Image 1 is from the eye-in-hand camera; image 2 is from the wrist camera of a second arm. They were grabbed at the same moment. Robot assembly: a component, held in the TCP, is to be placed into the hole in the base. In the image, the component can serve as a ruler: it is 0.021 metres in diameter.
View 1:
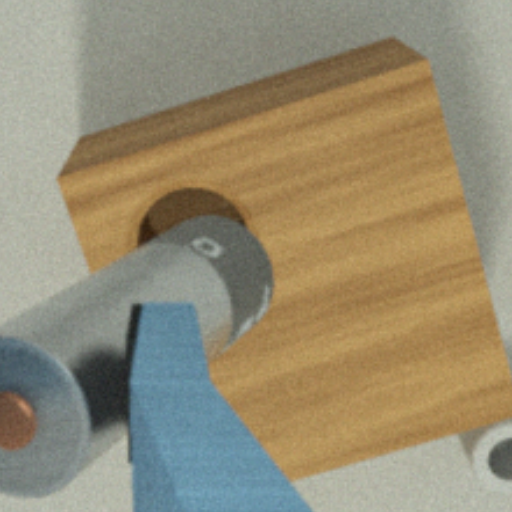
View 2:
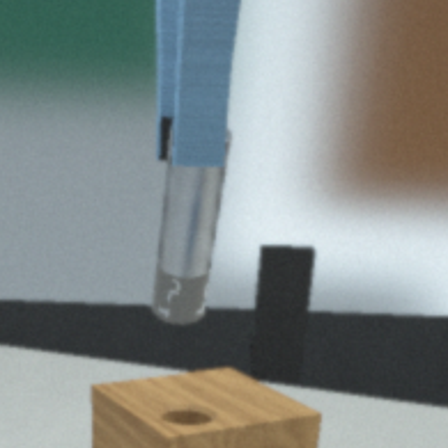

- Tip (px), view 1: [215, 276]
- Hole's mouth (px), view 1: [193, 244]
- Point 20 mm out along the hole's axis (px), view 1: [191, 270]
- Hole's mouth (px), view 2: [186, 414]
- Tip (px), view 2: [177, 309]
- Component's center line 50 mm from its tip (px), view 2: [193, 188]
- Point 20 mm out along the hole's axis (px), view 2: [188, 368]
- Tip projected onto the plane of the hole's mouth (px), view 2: [172, 411]
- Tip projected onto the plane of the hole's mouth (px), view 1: [213, 220]

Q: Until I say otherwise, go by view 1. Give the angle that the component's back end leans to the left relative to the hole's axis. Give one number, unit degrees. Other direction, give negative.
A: 21

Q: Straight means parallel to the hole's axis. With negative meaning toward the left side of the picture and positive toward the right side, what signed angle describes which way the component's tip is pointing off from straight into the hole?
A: +21°

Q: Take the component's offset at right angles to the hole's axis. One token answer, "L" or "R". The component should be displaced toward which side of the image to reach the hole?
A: L

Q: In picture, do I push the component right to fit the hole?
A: No

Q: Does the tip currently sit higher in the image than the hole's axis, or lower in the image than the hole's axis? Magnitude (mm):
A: Higher, 5 mm

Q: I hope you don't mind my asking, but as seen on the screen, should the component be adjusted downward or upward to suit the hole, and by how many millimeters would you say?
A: Downward, 5 mm
